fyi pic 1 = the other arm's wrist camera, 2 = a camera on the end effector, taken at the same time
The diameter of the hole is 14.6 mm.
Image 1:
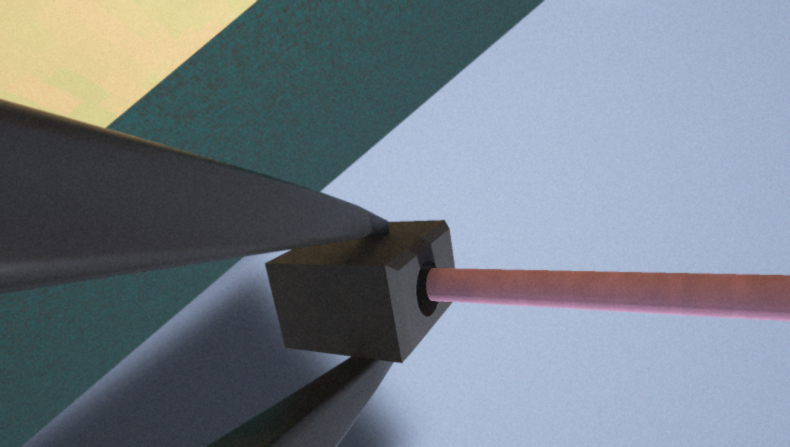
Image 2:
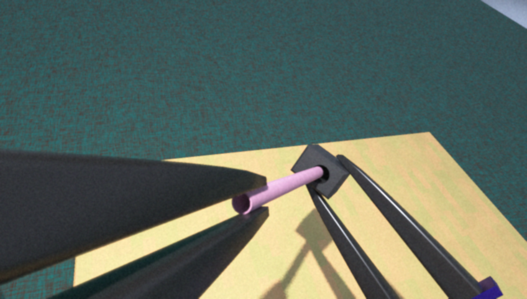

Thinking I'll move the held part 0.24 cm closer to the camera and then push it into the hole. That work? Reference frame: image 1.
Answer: Yes. It's already straight, so go ahead.
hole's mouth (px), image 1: [428, 288]
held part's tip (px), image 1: [433, 284]
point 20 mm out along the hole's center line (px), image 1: [504, 291]
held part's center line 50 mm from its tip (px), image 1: [647, 292]
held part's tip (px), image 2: [317, 172]
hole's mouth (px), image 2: [320, 174]
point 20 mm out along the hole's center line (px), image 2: [314, 177]
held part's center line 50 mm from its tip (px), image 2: [299, 179]
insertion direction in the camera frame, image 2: [0.38, -0.02, 0.92]
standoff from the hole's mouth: 0.01 cm
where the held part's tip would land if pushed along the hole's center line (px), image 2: [317, 172]
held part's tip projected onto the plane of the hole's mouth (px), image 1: [432, 284]
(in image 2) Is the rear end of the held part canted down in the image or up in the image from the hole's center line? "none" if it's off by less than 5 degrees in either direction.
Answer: none
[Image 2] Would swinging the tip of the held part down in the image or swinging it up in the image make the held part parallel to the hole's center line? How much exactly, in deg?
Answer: 0 degrees
